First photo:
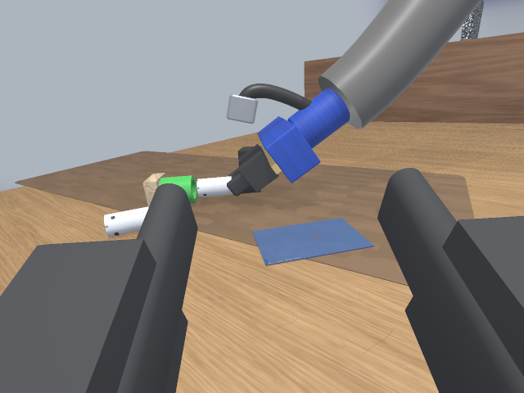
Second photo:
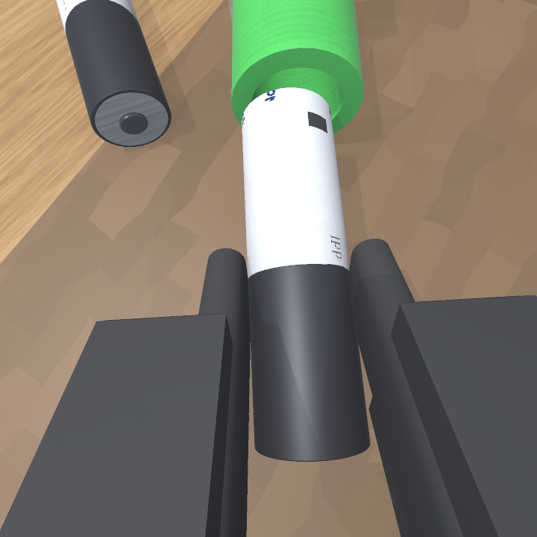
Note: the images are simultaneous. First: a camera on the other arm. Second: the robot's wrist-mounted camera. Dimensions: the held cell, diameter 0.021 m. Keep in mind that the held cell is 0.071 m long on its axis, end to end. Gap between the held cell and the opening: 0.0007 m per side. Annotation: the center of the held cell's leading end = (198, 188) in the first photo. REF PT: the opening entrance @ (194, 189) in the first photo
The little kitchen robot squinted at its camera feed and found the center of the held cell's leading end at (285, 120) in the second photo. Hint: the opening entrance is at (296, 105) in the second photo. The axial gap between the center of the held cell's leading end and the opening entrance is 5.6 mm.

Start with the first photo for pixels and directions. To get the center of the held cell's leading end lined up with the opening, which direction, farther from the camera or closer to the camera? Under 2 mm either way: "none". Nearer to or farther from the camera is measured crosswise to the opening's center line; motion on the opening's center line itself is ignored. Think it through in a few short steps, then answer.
The first photo: tip at (198, 188), opening at (194, 189)
The second photo: tip at (285, 120), opening at (296, 105)
Let g be the gap along the axis, d the offset away from the first photo's camera, and s the offset downward in the first photo
s ≈ -0.8 mm
In the first photo it looks 4.8 mm out along the axis: 0.98 g + 0.21 d = 4.8
In the second photo it looks -2.7 mm across the axis (right is positive): 0.93 d - 0.38 s = -2.7
Solving: g = 5.6 mm, d = -3.2 mm
Final answer: farther

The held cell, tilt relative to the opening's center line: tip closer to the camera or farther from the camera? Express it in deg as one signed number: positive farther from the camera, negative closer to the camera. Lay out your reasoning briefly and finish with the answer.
If it were straight, the held cell would be seen about 79° from end-on
It's seen about 81° from end-on
Its back end leans 81 - 79 = 2° farther from the camera, so its tip points closer to the camera
Final answer: -2
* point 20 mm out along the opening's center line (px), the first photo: (211, 188)
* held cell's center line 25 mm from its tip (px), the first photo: (220, 186)
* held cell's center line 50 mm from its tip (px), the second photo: (302, 335)
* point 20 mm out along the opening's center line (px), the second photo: (300, 178)
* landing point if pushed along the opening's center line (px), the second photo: (285, 100)
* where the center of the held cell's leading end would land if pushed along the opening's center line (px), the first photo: (193, 188)

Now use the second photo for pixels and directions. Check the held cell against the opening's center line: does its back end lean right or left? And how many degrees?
right, 2 degrees

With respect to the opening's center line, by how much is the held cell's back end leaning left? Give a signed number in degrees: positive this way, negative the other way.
-2
